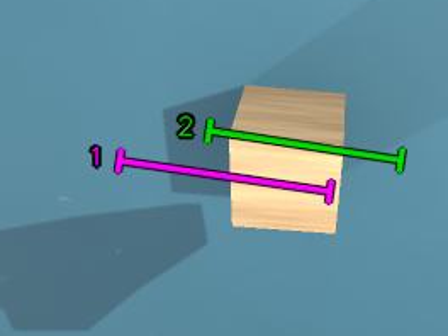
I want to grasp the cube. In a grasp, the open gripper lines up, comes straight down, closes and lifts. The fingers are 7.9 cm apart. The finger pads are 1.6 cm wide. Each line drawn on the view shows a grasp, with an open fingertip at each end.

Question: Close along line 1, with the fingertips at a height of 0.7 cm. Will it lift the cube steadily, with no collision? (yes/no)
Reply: no
